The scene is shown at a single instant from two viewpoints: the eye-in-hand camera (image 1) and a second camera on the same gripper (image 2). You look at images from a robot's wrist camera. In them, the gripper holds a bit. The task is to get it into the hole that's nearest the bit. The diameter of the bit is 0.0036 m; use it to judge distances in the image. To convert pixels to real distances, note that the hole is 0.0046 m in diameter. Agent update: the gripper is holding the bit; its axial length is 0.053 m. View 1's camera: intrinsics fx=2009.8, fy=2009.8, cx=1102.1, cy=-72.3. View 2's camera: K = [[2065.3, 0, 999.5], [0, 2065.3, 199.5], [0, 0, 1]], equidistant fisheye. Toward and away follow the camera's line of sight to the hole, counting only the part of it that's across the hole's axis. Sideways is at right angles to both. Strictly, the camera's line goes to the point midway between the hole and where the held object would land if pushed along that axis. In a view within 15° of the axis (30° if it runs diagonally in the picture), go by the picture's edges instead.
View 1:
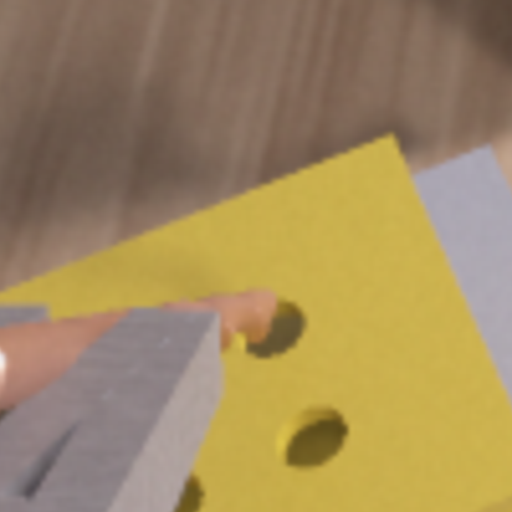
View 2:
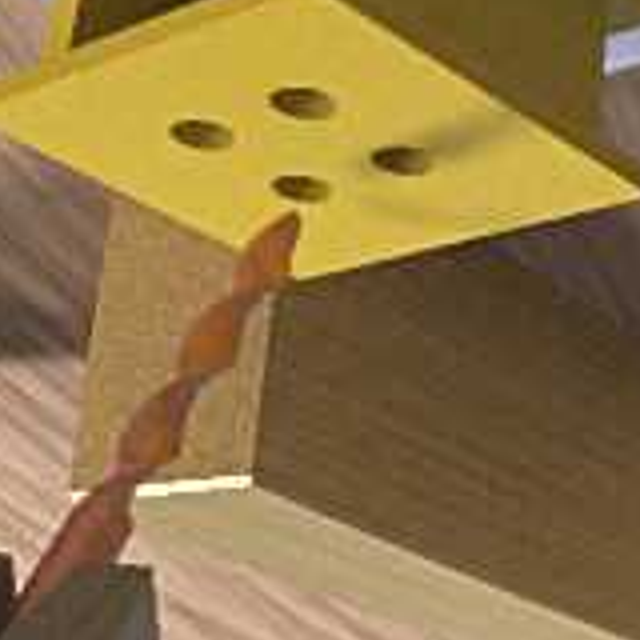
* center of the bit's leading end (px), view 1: [259, 315]
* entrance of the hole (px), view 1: [271, 328]
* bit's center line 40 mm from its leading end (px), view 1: [58, 356]
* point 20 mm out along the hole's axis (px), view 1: [186, 163]
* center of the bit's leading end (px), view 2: [288, 230]
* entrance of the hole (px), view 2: [303, 189]
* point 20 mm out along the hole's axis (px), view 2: [267, 474]
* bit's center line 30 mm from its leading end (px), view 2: [100, 524]
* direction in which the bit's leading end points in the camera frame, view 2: [0.09, -0.53, 0.84]
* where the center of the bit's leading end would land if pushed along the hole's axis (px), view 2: [295, 183]
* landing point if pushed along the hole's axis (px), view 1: [272, 341]
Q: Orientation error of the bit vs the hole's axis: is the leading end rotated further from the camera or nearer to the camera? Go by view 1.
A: further
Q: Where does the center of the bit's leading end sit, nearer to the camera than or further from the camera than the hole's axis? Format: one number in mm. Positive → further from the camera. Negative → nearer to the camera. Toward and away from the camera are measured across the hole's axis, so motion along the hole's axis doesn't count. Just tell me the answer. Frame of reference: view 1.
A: -1.0
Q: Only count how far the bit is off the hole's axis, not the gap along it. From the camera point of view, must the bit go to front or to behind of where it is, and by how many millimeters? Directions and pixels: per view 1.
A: To behind, 1.0 mm
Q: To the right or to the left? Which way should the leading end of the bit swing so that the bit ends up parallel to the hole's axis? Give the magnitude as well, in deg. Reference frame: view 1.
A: left, 12°
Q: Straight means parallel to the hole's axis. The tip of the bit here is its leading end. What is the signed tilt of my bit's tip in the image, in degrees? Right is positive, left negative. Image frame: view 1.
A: 12°
